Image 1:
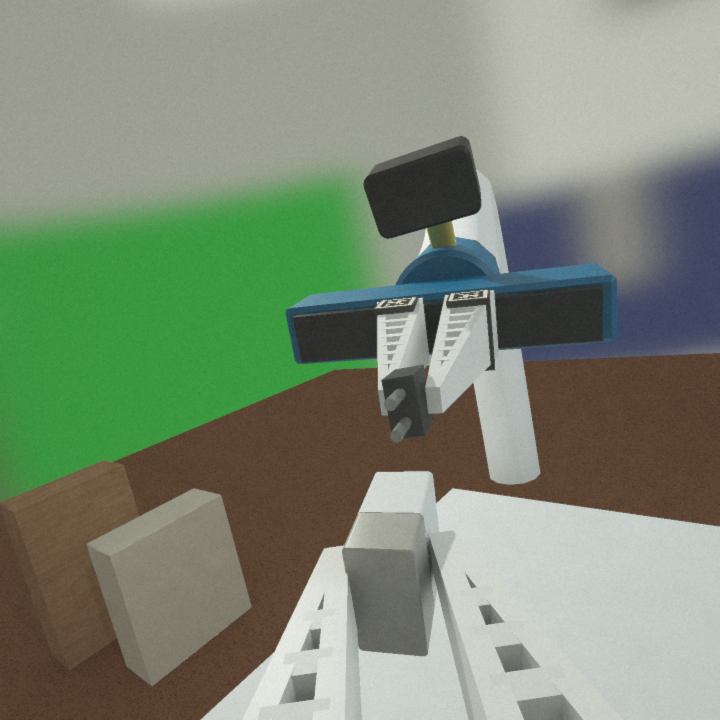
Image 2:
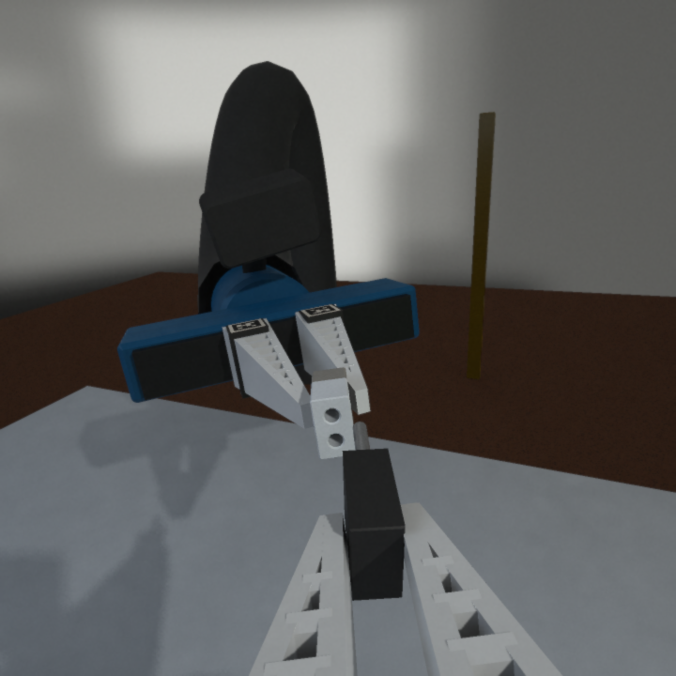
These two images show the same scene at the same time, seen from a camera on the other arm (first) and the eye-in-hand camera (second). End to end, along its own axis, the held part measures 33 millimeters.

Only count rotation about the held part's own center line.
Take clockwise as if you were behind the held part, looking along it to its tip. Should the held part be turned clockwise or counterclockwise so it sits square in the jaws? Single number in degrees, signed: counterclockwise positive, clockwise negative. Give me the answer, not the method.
6

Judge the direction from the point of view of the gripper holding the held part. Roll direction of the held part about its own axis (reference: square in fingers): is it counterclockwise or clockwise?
clockwise
